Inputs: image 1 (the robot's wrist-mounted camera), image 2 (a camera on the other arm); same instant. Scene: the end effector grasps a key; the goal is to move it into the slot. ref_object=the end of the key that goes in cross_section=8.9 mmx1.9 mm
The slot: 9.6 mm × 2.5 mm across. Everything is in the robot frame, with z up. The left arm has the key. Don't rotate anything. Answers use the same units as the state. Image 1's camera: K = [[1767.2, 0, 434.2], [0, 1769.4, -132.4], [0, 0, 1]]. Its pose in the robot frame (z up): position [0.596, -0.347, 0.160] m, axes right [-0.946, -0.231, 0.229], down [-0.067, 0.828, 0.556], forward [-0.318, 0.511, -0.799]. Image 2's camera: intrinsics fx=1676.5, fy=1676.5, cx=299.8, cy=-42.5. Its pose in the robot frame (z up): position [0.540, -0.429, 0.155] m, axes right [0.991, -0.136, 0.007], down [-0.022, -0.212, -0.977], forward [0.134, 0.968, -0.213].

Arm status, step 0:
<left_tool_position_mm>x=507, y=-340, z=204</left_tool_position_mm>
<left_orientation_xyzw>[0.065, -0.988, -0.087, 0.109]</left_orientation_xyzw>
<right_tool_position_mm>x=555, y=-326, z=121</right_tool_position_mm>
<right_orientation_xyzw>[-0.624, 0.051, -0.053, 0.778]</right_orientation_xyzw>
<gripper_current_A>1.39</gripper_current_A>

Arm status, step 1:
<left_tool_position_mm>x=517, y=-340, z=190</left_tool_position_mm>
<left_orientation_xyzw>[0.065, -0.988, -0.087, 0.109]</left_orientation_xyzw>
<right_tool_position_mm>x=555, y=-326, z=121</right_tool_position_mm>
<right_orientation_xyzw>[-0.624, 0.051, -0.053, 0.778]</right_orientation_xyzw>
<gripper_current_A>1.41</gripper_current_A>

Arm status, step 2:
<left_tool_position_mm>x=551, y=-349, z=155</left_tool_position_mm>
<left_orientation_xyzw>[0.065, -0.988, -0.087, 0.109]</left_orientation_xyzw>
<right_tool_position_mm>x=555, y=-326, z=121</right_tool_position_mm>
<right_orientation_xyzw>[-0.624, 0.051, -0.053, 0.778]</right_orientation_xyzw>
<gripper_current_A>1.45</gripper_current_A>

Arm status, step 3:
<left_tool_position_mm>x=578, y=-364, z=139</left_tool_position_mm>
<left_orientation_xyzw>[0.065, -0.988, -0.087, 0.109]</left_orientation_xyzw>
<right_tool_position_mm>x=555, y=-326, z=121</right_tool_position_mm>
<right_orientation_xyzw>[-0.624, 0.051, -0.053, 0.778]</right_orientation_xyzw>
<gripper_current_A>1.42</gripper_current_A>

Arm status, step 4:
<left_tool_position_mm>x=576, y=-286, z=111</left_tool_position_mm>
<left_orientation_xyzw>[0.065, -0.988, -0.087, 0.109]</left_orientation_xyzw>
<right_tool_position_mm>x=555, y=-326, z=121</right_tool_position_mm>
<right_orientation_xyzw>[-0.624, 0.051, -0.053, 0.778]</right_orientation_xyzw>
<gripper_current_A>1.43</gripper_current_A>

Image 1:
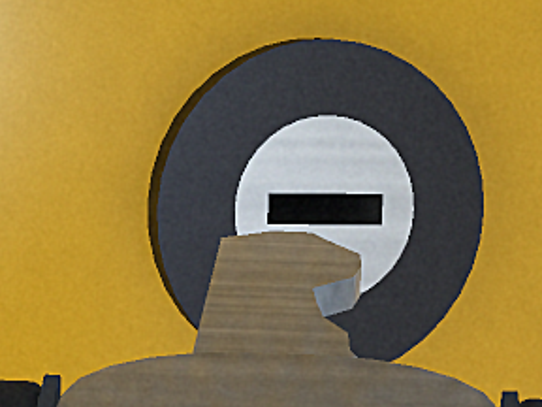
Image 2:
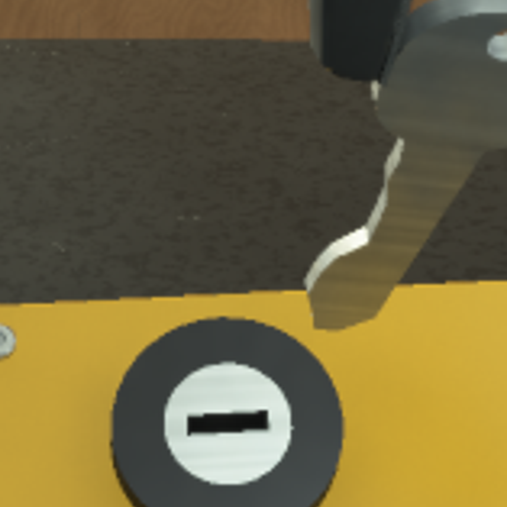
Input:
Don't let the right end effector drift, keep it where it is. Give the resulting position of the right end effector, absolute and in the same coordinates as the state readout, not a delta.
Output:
x=555, y=-326, z=121
